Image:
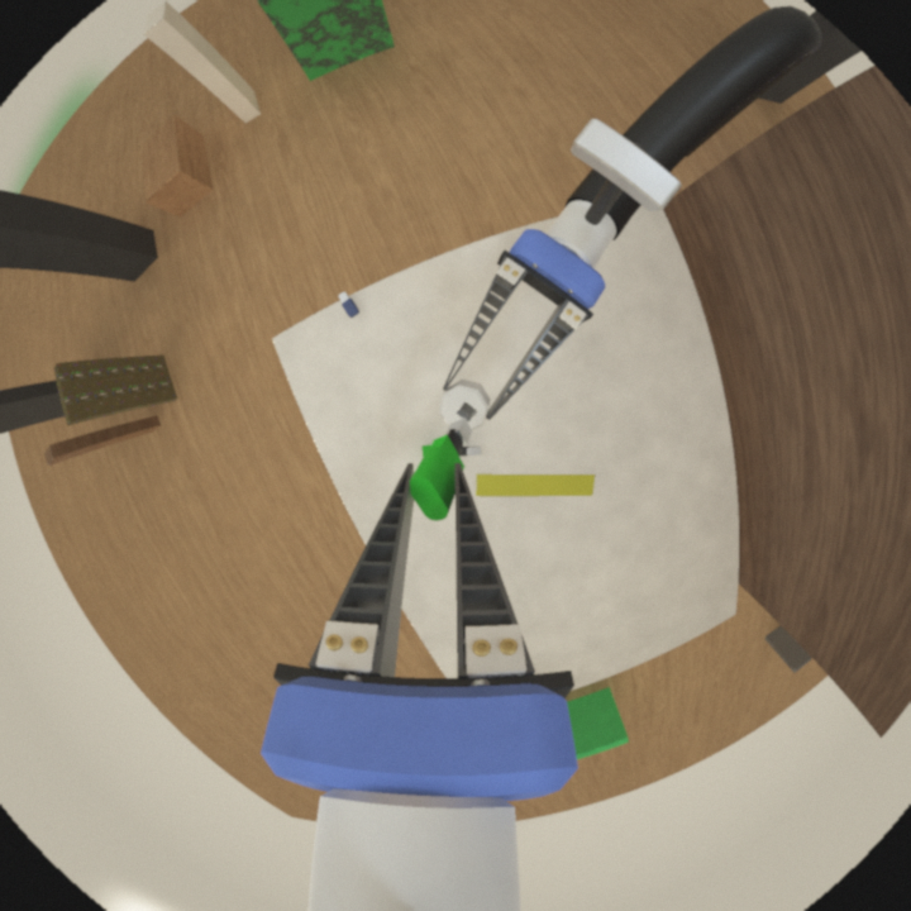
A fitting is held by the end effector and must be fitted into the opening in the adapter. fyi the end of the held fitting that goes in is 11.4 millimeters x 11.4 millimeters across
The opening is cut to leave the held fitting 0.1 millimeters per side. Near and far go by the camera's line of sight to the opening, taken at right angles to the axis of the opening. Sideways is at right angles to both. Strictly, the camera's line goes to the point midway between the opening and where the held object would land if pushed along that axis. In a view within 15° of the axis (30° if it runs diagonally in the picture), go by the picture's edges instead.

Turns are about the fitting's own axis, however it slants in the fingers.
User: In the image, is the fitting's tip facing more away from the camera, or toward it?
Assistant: away
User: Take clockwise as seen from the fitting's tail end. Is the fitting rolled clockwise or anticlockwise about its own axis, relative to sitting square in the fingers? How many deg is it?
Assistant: 28° anticlockwise
